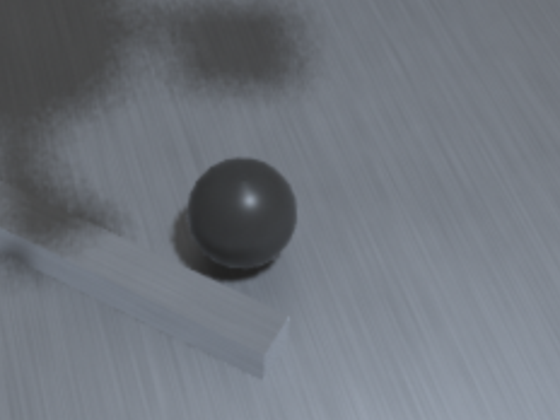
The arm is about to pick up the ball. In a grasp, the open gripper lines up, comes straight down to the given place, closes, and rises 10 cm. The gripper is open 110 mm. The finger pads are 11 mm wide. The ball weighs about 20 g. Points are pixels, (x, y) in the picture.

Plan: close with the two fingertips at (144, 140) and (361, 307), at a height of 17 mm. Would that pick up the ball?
Yes.
